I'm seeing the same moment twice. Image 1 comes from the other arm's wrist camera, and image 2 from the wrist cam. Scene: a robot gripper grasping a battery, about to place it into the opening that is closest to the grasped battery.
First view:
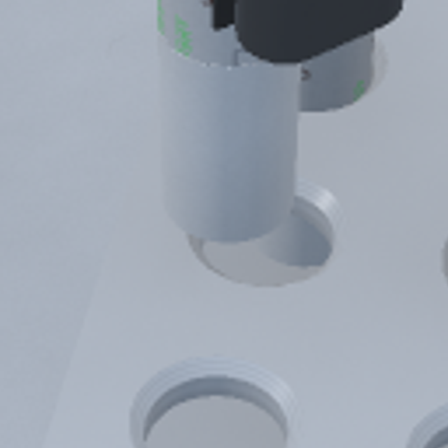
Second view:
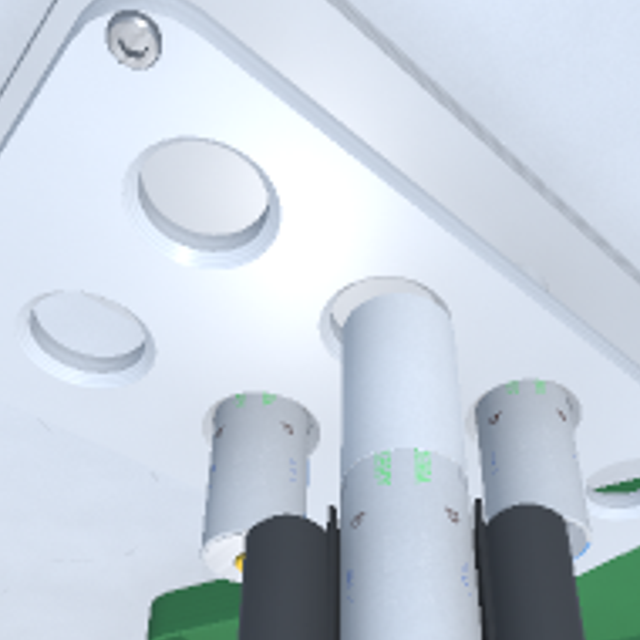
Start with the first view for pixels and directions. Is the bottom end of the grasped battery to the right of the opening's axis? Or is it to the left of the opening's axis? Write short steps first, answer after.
Leading end at (228, 197), opening at (267, 227)
Gap along the axis ≈ 7.0 mm
Pushed straight in, it lands at (228, 233)
Its miss has a component of 39.3 px to the left
Scale that way ≈ 7.1 px/mm
Offset = 39.3 / 7.1 = 5.5 mm
Answer: Left

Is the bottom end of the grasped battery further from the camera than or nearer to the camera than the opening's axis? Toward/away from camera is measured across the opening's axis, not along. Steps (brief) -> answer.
The first view: leading end at (228, 197), opening at (267, 227)
The second view: leading end at (398, 335), opening at (385, 329)
Let g be the gap along the axis, d the offset away from the first view's camera, and s the offset to the right in the first view
s ≈ -5.5 mm
In the first view it looks 4.0 mm out along the axis: 0.71 g + 0.71 d + 0.01 s = 4.0
In the second view it looks 2.0 mm across the axis (right is positive): 0.84 d - 0.55 s = 2.0
Solving: g = 6.9 mm, d = -1.2 mm
Answer: Nearer

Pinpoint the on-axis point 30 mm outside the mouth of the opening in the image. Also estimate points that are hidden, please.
(272, 61)

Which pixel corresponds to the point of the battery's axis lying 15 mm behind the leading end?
(229, 114)

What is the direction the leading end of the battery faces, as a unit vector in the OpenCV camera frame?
[0.03, 0.59, 0.80]

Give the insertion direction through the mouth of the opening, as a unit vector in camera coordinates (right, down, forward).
[0.03, 0.59, 0.80]

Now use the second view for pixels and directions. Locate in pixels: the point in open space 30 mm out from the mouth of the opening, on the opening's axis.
(390, 467)

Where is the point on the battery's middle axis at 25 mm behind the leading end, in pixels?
(403, 455)

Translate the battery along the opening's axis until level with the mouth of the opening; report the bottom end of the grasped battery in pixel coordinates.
(396, 304)

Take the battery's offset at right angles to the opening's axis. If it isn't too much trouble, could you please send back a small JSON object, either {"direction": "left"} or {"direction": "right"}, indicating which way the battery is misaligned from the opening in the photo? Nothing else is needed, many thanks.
{"direction": "right"}

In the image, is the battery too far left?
No
